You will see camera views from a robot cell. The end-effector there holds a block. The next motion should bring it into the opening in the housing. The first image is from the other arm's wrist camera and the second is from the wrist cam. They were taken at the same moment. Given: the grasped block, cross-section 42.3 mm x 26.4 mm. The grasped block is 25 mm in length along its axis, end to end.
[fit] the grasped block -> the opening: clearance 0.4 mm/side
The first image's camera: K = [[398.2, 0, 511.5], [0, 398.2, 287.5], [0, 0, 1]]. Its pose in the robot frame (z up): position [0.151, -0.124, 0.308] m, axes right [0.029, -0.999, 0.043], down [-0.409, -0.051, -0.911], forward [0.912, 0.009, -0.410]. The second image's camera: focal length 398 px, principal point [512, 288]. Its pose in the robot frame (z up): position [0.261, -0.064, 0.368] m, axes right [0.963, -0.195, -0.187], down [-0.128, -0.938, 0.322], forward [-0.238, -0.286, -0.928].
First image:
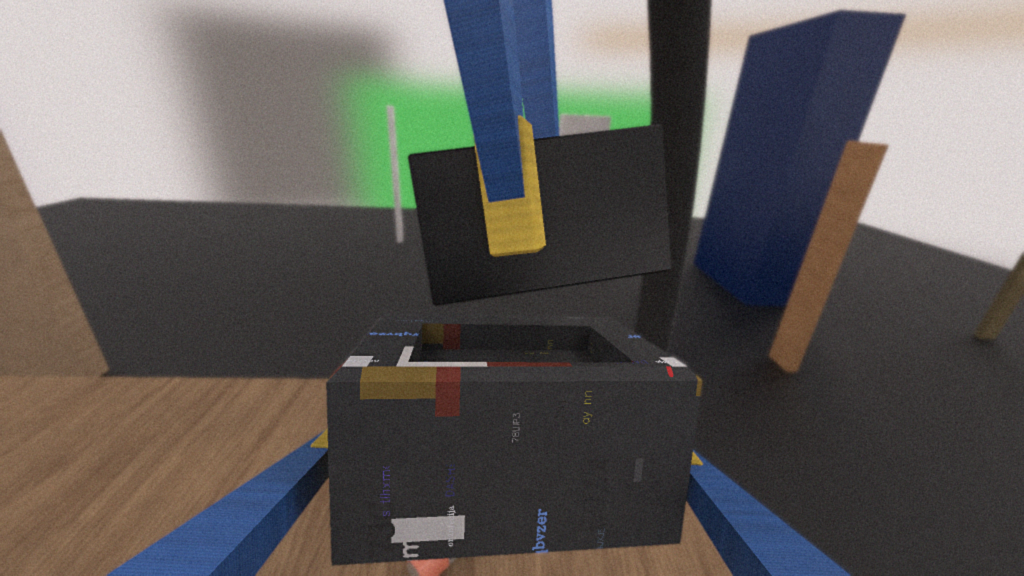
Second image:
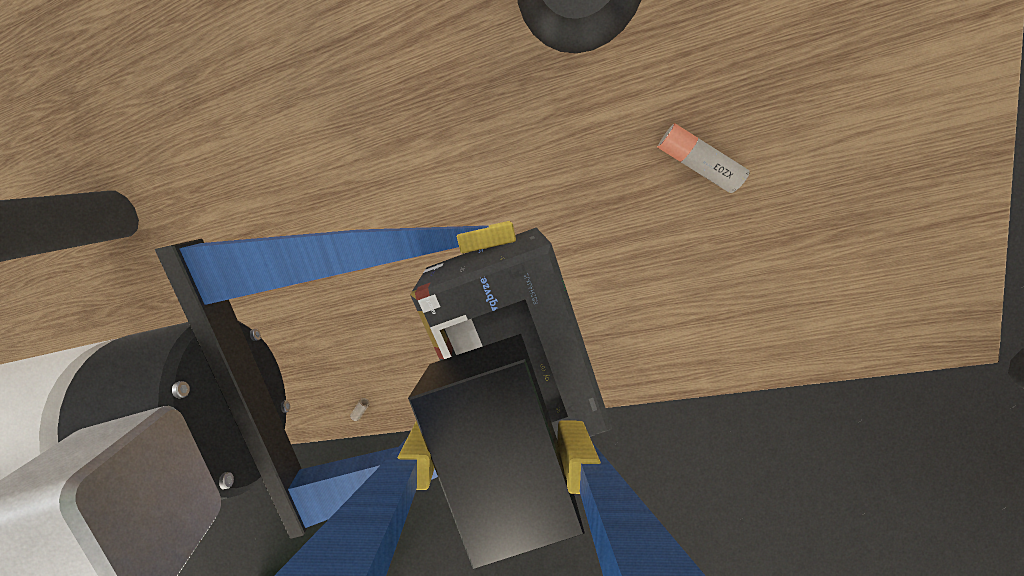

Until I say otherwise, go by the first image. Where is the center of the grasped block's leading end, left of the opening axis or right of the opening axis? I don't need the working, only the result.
Right
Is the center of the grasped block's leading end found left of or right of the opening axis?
Right
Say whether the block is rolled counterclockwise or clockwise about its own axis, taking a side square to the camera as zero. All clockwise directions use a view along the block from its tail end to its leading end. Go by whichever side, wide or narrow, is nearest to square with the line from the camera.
Counterclockwise
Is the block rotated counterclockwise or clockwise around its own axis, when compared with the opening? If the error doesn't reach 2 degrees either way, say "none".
none
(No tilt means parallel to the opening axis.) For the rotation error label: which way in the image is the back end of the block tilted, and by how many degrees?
Left, 10.3°
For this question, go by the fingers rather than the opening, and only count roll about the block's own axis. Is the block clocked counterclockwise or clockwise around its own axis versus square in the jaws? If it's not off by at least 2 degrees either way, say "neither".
Counterclockwise
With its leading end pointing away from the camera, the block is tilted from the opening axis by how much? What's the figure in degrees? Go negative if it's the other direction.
1.3
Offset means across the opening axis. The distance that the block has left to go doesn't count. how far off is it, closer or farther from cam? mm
closer, 3 mm
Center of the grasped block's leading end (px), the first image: [541, 278]
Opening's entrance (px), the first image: [515, 340]
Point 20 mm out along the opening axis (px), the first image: [520, 250]
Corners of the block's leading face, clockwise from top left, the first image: [445, 283], [616, 258], [667, 271], [435, 306]
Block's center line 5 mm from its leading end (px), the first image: [538, 254]
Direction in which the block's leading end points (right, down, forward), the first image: [0.13, 0.98, 0.18]
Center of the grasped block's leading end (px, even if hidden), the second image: [500, 418]
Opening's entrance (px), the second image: [506, 375]
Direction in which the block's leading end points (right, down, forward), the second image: [-0.01, -0.11, 0.99]
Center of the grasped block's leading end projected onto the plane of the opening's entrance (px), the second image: [498, 390]
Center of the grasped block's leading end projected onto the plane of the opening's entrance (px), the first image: [537, 346]
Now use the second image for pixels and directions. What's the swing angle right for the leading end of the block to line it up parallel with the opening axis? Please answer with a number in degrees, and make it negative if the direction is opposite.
-2.2
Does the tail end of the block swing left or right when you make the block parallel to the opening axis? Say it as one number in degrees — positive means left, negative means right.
-2.2
